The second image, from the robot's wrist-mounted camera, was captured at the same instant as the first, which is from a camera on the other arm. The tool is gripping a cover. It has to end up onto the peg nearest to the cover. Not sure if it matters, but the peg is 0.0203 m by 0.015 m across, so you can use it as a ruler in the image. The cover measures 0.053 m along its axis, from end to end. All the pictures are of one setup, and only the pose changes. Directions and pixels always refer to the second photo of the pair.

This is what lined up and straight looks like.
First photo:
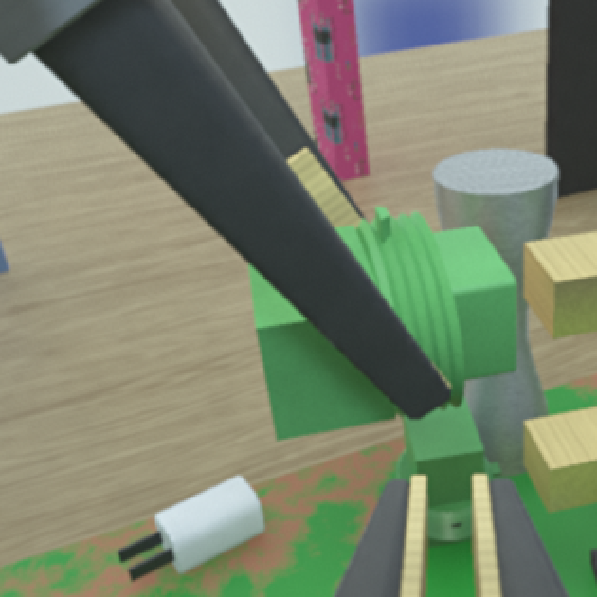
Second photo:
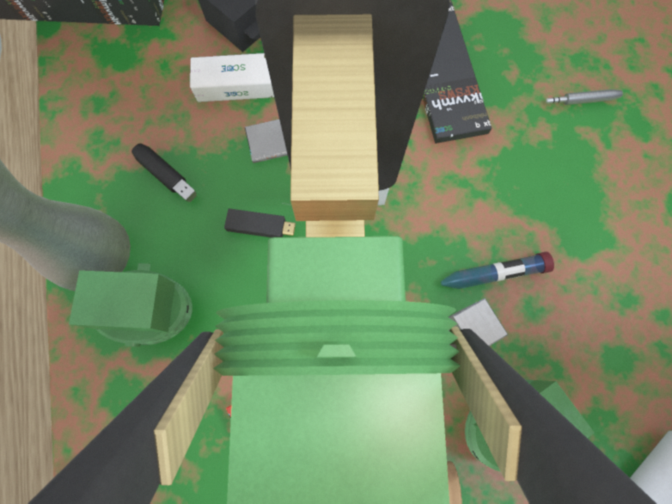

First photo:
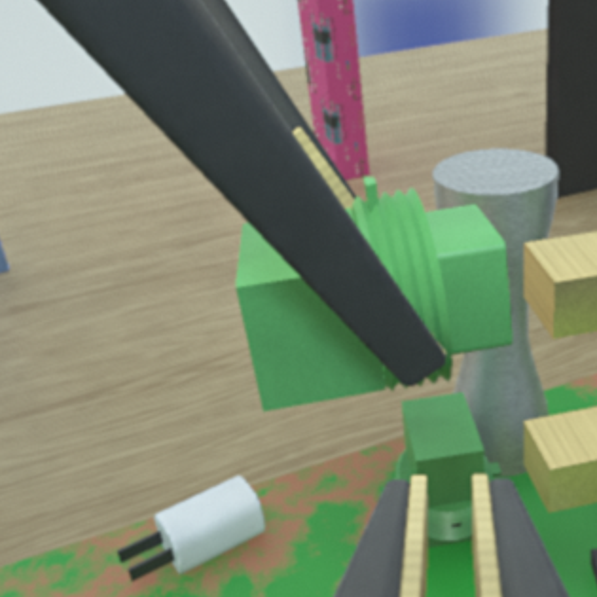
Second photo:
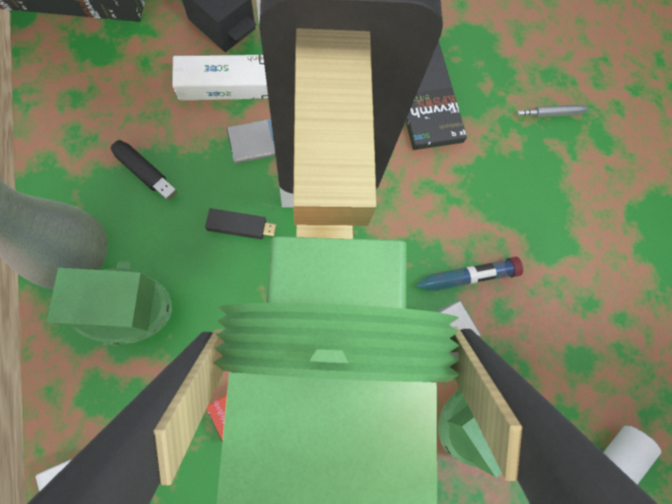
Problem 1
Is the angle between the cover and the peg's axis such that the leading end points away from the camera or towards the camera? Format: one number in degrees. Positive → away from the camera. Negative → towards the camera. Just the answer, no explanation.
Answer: -2

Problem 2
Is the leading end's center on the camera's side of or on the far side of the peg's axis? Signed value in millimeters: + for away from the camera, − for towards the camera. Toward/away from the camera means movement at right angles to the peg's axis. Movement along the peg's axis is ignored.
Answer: -6.9

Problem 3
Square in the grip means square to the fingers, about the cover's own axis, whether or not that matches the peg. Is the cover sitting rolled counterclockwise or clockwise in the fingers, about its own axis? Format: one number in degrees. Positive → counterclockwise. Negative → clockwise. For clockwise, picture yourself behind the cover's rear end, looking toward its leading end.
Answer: 3
